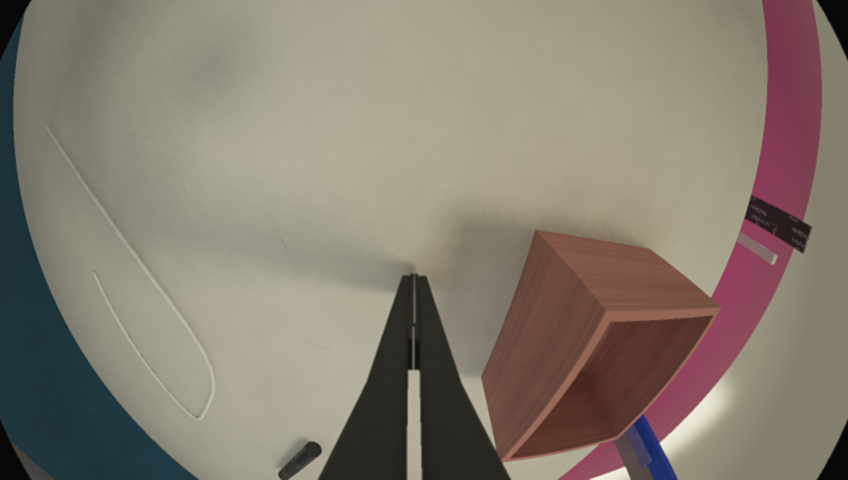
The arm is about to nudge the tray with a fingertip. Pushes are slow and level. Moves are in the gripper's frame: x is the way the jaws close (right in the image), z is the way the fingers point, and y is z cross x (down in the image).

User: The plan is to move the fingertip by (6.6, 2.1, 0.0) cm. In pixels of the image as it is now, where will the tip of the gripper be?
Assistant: (541, 320)

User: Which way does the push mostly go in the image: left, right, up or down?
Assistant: right

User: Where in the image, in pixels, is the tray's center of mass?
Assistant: (586, 347)

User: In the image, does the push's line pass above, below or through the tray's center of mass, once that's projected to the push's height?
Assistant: Through it

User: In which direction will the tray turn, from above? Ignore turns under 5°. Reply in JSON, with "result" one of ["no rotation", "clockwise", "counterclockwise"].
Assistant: {"result": "no rotation"}
